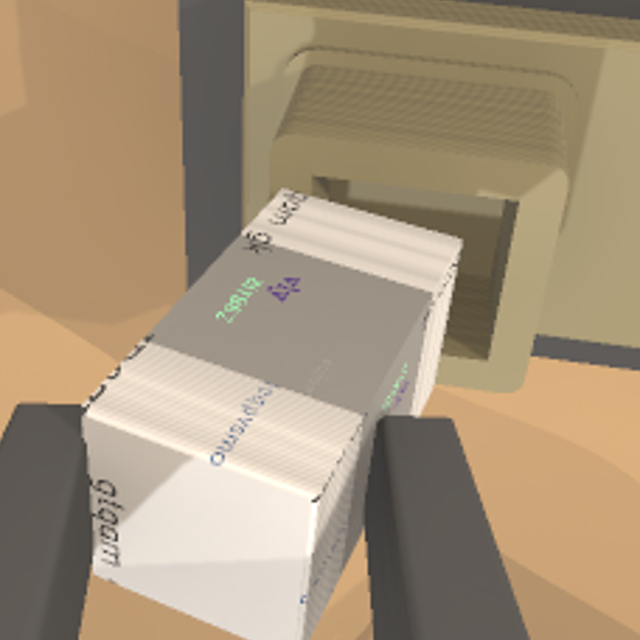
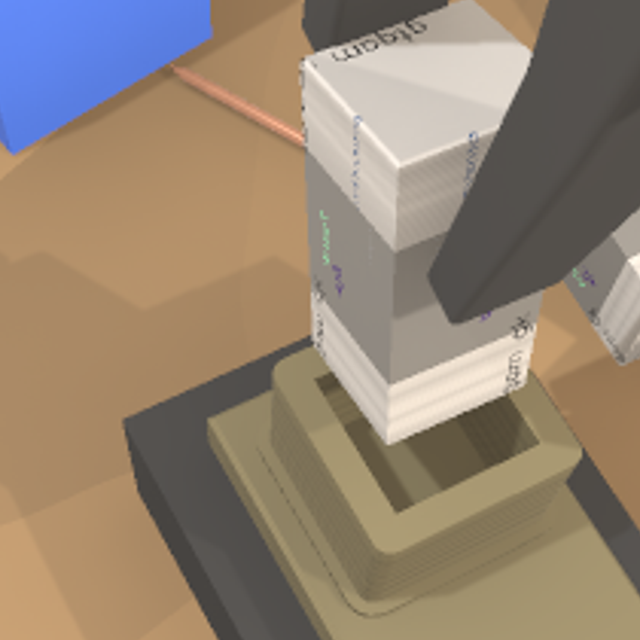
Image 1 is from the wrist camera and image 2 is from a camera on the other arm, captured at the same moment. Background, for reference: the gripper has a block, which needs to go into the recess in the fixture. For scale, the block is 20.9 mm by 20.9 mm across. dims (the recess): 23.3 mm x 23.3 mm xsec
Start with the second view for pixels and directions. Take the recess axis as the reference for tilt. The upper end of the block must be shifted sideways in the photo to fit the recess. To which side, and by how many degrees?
Right, 9°

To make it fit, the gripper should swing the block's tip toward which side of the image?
Left

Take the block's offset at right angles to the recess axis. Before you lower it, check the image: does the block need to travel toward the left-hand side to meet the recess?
No

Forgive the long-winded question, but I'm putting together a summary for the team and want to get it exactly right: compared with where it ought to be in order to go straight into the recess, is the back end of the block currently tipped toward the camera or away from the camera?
Away

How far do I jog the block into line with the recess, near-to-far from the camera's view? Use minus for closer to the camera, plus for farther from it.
-3.4 mm

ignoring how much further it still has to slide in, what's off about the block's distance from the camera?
it's too far

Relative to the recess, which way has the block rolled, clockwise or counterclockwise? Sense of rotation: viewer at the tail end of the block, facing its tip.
Clockwise
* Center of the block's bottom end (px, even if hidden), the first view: [361, 288]
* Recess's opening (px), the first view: [404, 272]
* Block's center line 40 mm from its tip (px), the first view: [195, 535]
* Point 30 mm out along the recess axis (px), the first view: [377, 453]
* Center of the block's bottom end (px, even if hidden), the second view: [416, 367]
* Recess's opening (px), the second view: [426, 411]
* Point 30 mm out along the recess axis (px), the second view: [471, 272]
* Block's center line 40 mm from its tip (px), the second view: [436, 81]
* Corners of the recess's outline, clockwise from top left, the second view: [313, 379], [455, 314], [540, 443], [396, 514]
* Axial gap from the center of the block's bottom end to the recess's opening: 4.5 mm
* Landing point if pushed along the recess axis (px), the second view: [411, 385]
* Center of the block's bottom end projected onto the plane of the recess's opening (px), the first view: [366, 266]
